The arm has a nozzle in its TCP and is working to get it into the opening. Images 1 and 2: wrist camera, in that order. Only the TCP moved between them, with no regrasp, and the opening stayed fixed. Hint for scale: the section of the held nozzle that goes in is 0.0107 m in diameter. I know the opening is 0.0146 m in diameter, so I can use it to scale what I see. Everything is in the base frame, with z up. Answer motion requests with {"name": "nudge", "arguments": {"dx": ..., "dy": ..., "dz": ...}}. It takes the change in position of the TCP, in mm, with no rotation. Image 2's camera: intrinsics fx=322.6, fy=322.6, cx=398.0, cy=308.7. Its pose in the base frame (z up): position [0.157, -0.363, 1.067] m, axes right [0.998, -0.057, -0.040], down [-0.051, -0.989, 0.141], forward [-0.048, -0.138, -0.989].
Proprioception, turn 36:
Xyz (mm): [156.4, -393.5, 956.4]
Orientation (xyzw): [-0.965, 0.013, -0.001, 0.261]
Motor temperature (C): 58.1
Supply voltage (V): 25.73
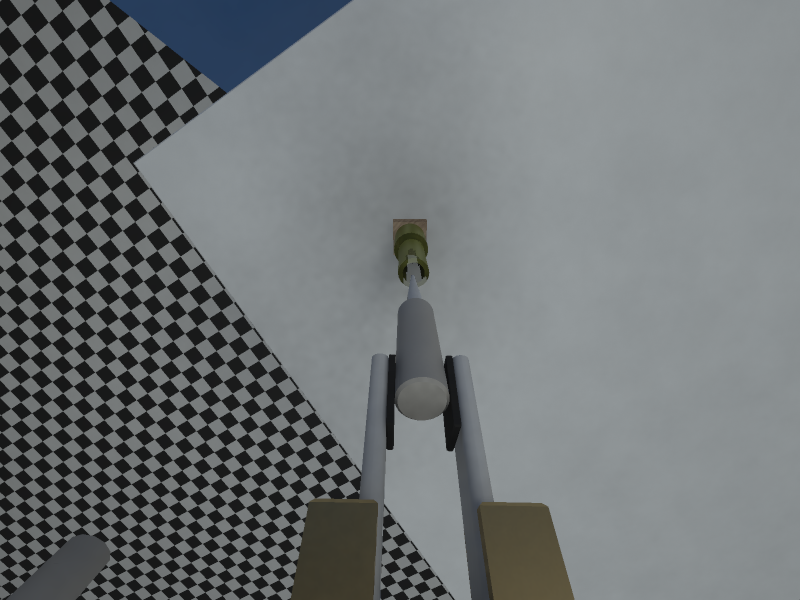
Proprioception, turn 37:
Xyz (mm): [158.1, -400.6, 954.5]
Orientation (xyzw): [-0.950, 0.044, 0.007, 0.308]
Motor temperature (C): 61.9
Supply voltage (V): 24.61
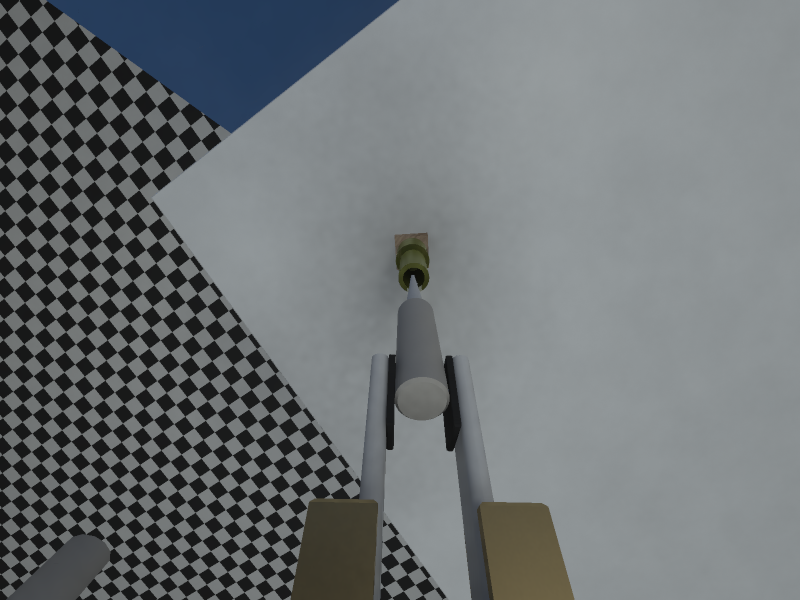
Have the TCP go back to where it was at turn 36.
{"name": "nudge", "arguments": {"dx": -1.7, "dy": 7.1, "dz": 1.9}}
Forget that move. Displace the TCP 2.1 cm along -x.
{"name": "nudge", "arguments": {"dx": -21.0, "dy": 0.0, "dz": 0.0}}
